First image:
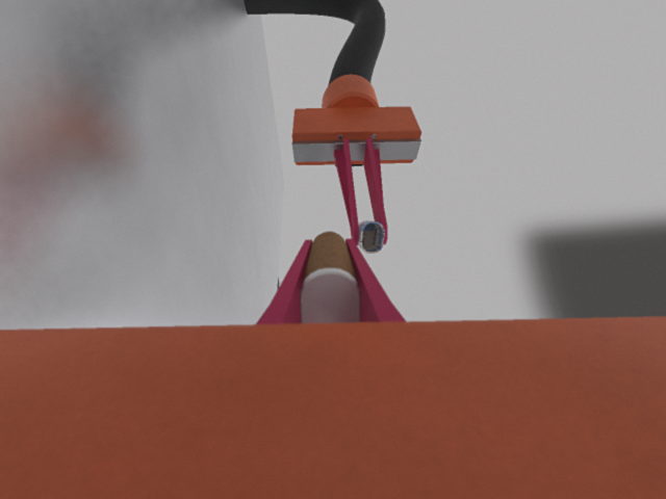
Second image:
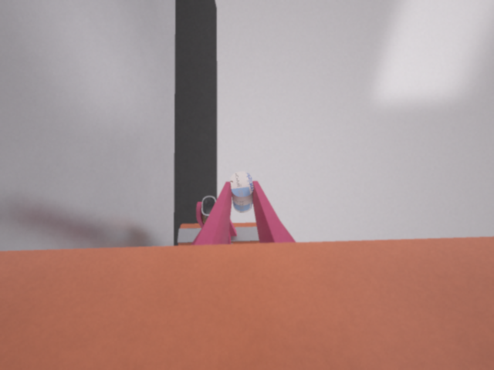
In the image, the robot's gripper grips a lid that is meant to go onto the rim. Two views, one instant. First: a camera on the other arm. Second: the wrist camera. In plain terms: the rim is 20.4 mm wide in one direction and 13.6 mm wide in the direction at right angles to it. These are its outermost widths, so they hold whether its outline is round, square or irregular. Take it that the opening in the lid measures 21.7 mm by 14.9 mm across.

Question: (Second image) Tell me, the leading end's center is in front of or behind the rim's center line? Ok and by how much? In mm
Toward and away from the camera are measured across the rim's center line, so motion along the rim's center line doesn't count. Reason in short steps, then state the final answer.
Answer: The second image: leading end at (242, 200), rim at (208, 205)
The first image: leading end at (372, 237), rim at (329, 245)
Let g be the gap along the axis, d the offset away from the second image's camera, and s the offset to the right in the second image
s ≈ 31.3 mm
In the second image it looks -7.4 mm out along the axis: 0.38 g + 0.91 d - 0.19 s = -7.4
In the first image it looks 5.0 mm out along the axis: 0.23 g - 0.96 d - 0.18 s = 5.0
Solving: g = 14.4 mm, d = -7.6 mm
Answer: in front, 7.6 mm

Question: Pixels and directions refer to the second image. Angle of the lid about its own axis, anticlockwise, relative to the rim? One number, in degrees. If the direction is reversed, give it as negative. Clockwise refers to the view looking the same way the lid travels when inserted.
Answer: +6

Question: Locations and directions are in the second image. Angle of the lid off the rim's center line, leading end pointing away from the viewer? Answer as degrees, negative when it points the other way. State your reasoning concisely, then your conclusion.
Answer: If it were straight, the lid would be seen about 22° from end-on
It's seen about 29° from end-on
Its tail end leans 29 - 22 = 7° away from the viewer, so its leading end points toward the viewer
Answer: -7

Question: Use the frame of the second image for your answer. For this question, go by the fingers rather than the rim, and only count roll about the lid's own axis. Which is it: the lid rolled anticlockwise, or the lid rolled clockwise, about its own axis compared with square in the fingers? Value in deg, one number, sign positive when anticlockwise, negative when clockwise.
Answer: +6
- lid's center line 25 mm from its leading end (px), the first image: (367, 235)
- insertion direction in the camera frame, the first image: [0.00, 0.24, -0.97]
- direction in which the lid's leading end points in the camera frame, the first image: [0.01, 0.12, -0.99]
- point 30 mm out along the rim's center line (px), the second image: (203, 192)
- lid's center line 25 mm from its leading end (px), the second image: (241, 185)
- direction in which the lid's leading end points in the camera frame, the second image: [0.01, 0.56, 0.83]
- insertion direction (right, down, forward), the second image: [-0.01, 0.45, 0.89]
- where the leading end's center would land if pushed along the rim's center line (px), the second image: (242, 206)
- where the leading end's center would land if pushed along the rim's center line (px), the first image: (375, 242)
